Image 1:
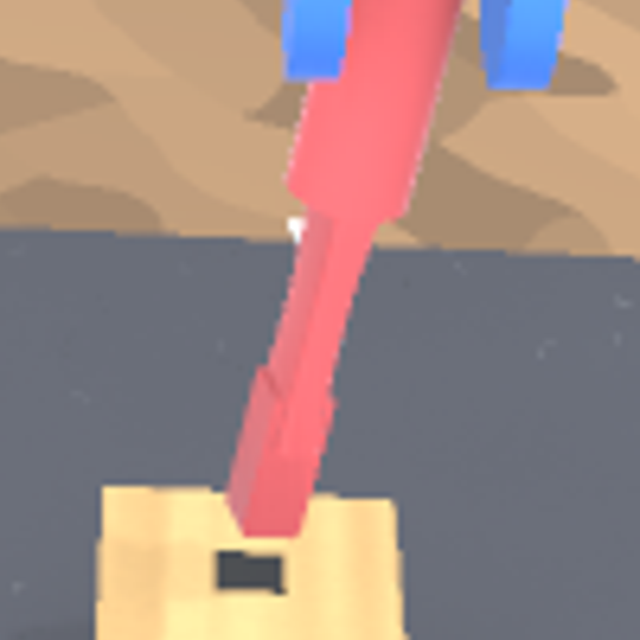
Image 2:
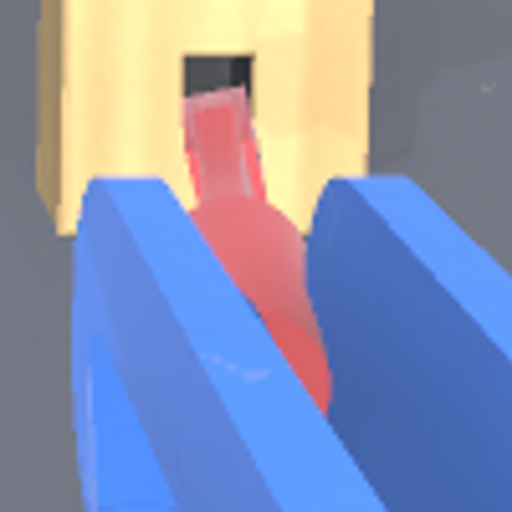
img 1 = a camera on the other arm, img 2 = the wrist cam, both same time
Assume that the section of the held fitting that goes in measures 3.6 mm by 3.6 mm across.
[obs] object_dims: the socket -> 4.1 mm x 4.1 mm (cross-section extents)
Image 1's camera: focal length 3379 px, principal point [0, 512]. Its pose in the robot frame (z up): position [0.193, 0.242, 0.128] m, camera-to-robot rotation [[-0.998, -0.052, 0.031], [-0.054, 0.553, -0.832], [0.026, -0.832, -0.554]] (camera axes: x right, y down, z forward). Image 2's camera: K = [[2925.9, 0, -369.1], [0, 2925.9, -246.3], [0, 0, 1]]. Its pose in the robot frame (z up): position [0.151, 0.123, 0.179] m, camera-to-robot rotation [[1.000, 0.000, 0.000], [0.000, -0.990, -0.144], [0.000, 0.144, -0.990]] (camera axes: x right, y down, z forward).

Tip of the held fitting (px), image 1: [260, 523]
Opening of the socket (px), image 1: [250, 572]
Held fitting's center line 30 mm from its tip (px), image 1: [383, 49]
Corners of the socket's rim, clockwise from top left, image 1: [215, 550], [285, 554], [286, 594], [214, 590]
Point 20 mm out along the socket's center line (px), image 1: [274, 273]
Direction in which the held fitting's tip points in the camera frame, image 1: [-0.18, 0.85, 0.49]
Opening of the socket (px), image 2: [217, 89]
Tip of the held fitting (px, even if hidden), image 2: [219, 119]
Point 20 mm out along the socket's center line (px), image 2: [296, 191]
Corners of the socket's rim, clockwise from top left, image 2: [182, 54], [254, 54], [252, 124], [180, 124]
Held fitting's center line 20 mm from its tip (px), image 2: [235, 253]
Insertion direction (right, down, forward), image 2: [0.00, -0.14, 0.99]
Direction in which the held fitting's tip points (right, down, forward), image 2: [0.15, -0.21, 0.97]
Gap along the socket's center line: 2.8 mm
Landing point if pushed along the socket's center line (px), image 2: [209, 106]
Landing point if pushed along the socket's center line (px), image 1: [257, 562]
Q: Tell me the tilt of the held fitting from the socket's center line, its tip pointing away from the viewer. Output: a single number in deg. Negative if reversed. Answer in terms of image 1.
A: -5
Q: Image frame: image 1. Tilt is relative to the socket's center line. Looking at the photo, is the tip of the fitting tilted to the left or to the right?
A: To the left.
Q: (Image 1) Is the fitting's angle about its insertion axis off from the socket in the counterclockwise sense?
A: Yes.
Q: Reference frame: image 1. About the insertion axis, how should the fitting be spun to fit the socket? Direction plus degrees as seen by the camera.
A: CW 15°
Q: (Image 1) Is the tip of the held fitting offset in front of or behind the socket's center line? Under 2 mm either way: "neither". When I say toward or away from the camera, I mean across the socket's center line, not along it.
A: neither
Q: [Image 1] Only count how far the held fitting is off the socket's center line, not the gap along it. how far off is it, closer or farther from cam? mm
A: farther, 1.0 mm
